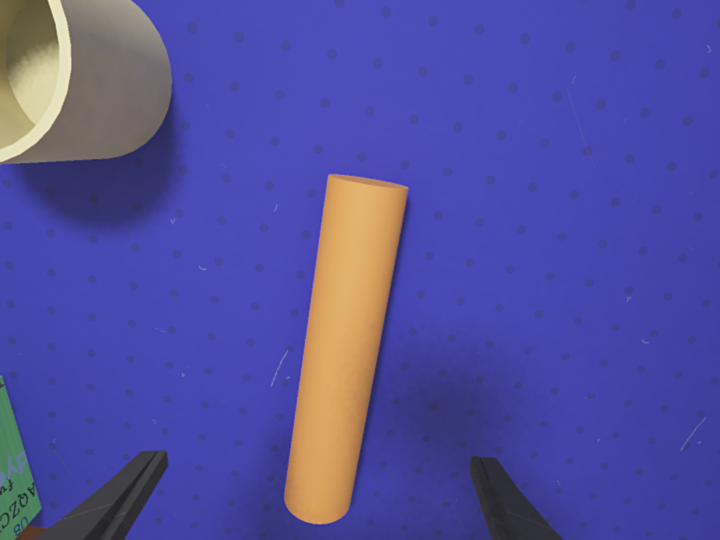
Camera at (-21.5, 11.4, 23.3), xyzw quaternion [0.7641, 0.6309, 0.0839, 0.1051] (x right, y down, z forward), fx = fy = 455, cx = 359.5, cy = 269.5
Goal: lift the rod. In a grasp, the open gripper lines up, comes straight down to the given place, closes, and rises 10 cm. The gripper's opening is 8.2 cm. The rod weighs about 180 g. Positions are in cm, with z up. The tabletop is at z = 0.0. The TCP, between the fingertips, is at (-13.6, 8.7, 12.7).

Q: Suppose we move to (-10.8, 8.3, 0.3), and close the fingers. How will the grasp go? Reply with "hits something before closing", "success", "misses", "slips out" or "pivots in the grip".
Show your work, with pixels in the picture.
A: Open fingertips: (269, 351) and (417, 353)
Their height above the table: 0.3 cm
Way in: clear.
The fingers overlap it by 3.5 cm from their tips.
Width at the pads: 3.8 cm
Once gripped, the pads press on it about 5° from head-on.
Weight: about 180 g
Center of mass: (340, 354), 0.6 cm horizontally from the middle of where it's gripped
The pads can hold that.
Answer: success

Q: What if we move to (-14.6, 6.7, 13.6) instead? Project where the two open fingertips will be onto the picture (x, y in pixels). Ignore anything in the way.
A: (69, 459) and (395, 465)

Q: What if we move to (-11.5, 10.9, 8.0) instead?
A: (292, 410) and (506, 414)

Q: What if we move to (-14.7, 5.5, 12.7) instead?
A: (45, 441) and (349, 447)

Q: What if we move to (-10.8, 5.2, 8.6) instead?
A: (148, 460) and (364, 465)

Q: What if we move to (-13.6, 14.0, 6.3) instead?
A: (362, 329) and (565, 333)

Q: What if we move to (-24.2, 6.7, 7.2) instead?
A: (84, 86) and (332, 91)

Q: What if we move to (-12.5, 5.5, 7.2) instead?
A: (159, 400) and (364, 404)

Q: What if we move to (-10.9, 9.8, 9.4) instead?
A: (261, 452) and (490, 457)
